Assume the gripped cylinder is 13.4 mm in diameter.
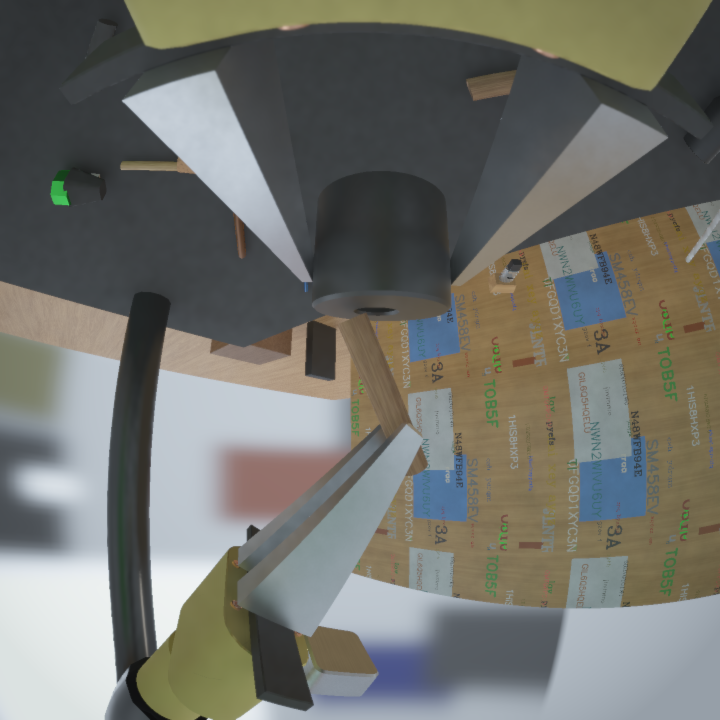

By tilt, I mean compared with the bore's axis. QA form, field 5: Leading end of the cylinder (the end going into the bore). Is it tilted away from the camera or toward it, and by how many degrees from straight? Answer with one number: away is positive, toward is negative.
-10°

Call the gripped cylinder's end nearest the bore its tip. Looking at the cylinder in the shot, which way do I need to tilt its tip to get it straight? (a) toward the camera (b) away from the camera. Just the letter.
b

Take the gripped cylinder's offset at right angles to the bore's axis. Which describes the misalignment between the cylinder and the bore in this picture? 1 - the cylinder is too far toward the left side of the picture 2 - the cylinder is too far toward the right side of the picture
1

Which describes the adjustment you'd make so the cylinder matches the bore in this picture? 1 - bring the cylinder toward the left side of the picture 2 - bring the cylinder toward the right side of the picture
2

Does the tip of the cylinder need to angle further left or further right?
Further right

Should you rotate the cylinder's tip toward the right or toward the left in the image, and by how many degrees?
Toward the right, 24°
